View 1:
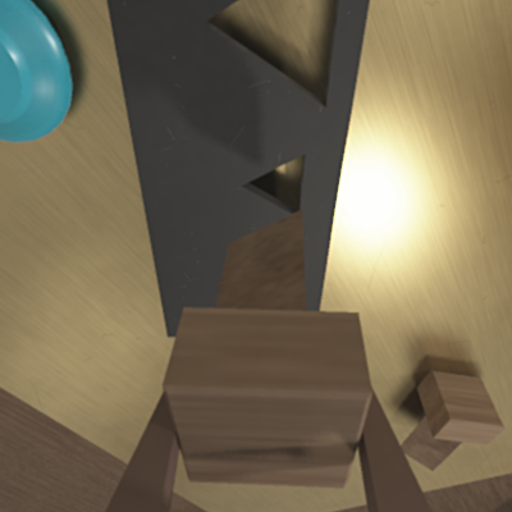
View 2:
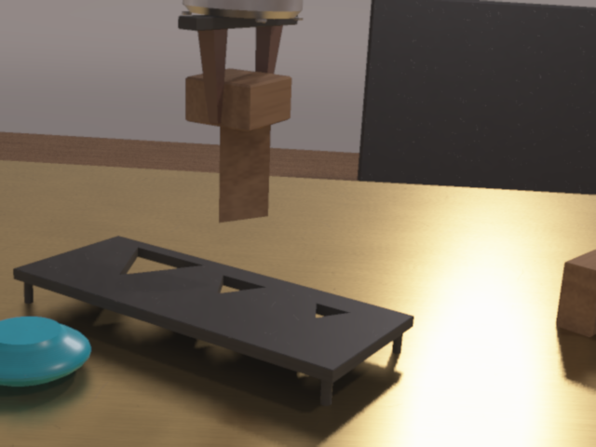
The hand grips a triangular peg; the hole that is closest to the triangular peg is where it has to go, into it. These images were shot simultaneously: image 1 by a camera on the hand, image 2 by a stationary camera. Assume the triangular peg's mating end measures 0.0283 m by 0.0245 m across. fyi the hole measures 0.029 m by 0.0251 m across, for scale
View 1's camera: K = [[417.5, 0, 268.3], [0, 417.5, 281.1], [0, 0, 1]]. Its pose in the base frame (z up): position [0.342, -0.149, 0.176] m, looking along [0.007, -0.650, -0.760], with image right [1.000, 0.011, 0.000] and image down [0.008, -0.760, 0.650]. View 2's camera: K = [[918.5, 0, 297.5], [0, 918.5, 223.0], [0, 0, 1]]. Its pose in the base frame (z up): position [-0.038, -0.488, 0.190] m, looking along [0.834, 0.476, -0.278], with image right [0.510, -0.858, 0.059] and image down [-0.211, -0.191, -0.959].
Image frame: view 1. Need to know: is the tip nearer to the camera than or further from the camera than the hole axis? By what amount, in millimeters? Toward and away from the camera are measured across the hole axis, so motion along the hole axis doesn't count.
Further, 0.6 mm

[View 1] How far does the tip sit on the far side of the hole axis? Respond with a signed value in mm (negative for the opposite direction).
0.6

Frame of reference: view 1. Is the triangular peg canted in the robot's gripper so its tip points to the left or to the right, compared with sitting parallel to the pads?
Right

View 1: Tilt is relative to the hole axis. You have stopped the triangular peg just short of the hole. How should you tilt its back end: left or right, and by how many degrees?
Right, 2°

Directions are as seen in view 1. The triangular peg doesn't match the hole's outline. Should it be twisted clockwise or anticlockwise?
clockwise

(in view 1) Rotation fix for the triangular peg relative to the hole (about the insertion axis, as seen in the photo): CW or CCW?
CW

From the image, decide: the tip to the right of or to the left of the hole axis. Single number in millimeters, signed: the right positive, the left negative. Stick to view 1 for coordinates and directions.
-2.9
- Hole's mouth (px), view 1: (281, 187)
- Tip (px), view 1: (276, 244)
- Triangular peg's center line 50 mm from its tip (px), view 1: (270, 361)
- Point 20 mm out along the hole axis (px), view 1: (283, 212)
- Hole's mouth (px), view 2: (235, 285)
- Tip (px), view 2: (236, 215)
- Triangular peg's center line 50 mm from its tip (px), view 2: (238, 120)
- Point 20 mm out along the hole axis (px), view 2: (237, 249)
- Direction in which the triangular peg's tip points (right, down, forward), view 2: [-0.04, 0.95, 0.31]
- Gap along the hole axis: 39.8 mm
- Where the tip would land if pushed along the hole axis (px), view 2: (233, 286)
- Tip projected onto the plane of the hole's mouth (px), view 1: (274, 188)

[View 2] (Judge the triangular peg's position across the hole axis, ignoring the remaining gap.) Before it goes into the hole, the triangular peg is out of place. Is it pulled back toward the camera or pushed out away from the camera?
Pulled back

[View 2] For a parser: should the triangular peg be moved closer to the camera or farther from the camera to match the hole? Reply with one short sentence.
It should be moved farther from the camera.

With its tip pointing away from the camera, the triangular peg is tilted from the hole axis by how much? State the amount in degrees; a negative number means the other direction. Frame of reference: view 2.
2

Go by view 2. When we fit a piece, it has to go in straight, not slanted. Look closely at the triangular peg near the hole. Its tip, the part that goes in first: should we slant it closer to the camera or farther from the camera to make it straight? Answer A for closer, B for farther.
A
